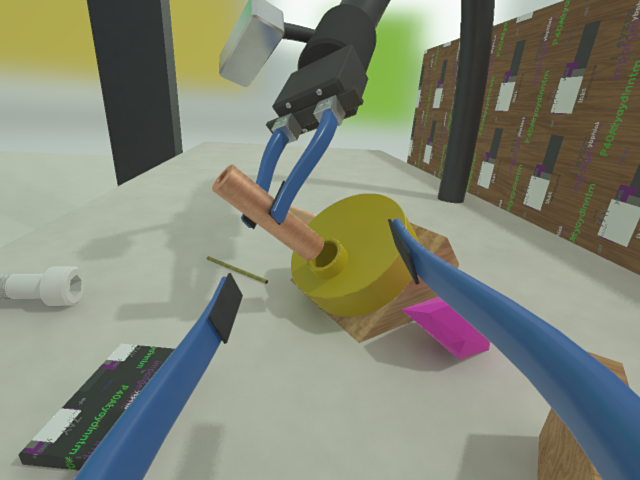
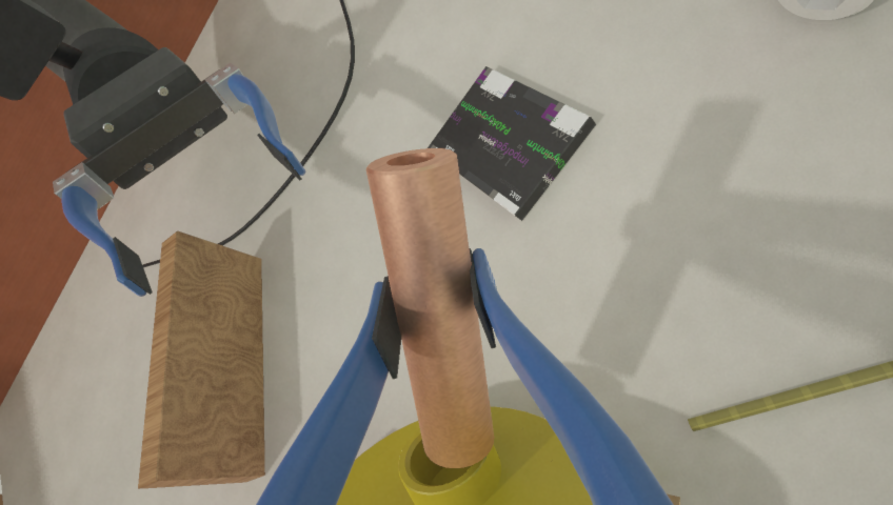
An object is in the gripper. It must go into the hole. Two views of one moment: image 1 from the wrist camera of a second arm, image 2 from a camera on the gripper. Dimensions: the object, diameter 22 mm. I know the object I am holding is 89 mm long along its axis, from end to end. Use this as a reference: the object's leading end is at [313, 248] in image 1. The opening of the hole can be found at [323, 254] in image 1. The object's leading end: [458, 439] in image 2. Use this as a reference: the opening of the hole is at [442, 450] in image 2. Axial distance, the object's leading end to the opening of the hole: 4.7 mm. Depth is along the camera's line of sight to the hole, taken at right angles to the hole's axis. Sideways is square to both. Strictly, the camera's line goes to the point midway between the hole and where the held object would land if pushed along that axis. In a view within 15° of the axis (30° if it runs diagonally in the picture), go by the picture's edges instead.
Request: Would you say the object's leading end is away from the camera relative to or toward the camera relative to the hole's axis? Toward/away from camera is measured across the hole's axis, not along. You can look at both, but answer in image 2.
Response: Toward
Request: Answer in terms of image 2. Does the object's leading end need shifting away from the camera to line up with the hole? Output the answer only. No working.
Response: Yes
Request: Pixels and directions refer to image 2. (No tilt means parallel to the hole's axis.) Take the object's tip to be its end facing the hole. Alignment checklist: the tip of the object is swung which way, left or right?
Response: left
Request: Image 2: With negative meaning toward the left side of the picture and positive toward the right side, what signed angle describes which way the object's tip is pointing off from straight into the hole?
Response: -12°
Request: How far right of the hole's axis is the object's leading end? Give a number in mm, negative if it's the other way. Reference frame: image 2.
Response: 5.9
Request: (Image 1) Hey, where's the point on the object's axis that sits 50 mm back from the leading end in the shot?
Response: [266, 211]
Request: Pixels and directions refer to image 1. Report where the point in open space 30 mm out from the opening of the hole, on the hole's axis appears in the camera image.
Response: [302, 230]
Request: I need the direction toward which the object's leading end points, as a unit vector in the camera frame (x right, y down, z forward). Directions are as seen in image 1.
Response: [0.67, 0.54, 0.51]
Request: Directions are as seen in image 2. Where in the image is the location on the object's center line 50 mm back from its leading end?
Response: [434, 299]
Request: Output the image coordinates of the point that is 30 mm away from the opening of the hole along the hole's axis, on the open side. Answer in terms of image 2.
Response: [408, 379]
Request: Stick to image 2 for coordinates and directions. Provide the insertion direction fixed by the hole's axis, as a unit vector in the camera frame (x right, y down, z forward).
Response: [0.34, 0.85, 0.39]
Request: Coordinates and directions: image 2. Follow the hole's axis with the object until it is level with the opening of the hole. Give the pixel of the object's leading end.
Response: [463, 450]
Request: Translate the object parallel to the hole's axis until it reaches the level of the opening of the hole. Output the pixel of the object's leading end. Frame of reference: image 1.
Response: [316, 252]
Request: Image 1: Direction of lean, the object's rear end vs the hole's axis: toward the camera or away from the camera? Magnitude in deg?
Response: Away, 8°
